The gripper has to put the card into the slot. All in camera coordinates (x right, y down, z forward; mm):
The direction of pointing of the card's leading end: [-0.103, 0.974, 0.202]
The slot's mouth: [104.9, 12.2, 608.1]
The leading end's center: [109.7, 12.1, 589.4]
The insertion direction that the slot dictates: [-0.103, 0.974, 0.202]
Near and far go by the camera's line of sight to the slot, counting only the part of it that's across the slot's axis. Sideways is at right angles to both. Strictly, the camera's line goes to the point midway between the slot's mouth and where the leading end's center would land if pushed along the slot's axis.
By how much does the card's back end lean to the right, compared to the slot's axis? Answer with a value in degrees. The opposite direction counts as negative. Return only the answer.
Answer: 0
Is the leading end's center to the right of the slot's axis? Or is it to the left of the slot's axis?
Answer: Right
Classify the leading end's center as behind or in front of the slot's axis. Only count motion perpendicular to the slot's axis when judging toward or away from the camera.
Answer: In front
